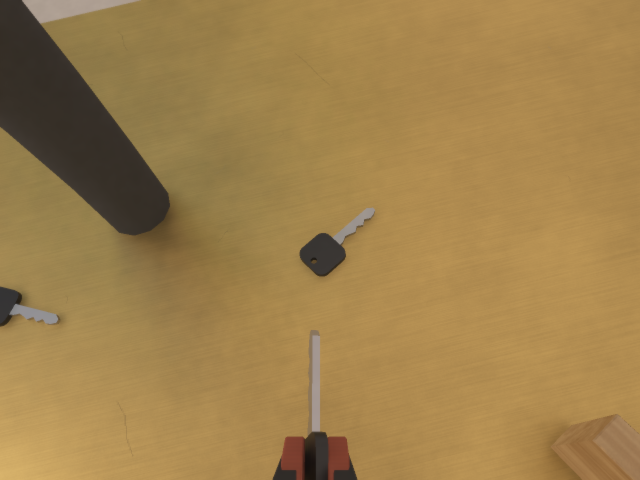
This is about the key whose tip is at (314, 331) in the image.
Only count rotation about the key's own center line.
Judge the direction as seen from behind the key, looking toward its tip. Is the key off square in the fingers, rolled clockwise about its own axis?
Yes

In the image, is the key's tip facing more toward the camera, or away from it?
Away
